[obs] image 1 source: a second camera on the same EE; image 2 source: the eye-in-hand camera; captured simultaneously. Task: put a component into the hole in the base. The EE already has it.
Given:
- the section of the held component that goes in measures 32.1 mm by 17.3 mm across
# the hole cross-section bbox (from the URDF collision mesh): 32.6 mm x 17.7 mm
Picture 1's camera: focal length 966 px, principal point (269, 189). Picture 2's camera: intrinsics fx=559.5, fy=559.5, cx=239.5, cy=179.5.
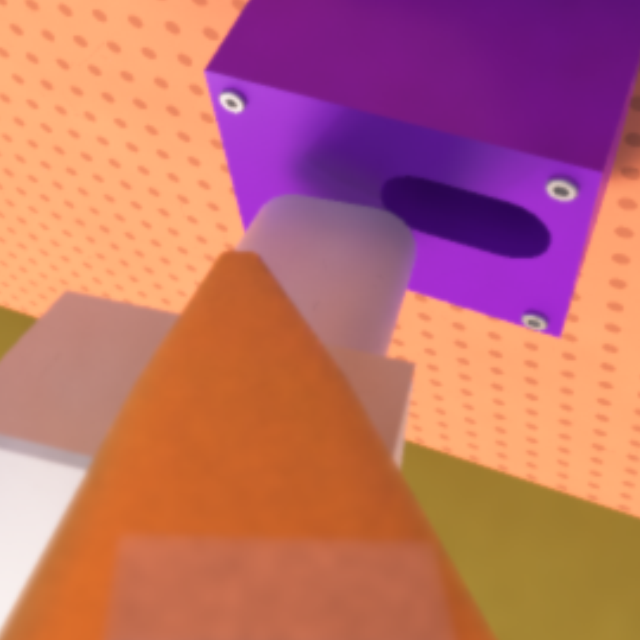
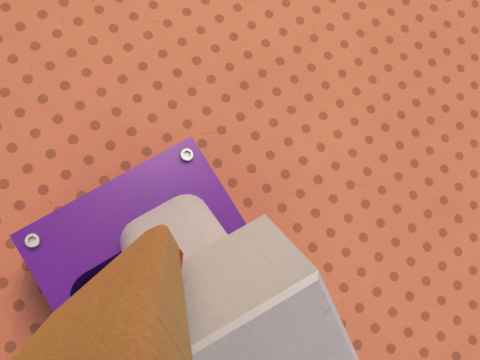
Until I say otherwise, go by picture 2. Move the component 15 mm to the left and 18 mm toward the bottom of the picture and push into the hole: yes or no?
No. Tilt the component's tail end 8 deg to the left and 30 deg toward the top of the picture, pivoting on its tip. Then make that move, and slide it straight in.
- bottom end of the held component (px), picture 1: (333, 241)
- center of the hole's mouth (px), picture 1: (462, 217)
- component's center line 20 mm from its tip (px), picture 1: (309, 292)
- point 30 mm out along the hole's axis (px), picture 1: (407, 355)
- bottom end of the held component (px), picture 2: (165, 229)
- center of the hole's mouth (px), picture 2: (116, 284)
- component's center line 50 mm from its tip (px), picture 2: (200, 302)
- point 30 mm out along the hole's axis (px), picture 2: (115, 278)
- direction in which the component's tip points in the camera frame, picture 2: [-0.30, -0.30, 0.91]
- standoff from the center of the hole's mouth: 9 mm
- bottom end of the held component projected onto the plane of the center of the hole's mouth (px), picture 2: (163, 232)
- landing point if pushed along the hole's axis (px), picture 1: (350, 206)
